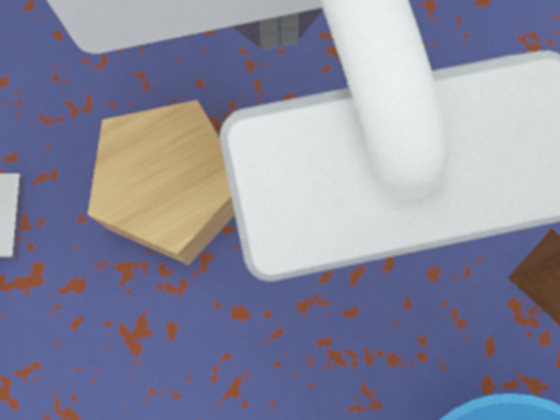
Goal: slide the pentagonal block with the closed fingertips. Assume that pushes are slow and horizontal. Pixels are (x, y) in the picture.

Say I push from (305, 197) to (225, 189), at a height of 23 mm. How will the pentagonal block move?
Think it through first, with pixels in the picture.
In the picture, it goes mostly left.
The center of mass is at (168, 182).
The push's line passes through the center of mass.
Pushing left, through the center of mass, slides it with almost no turn.
Answer: It slides along with almost no turn.
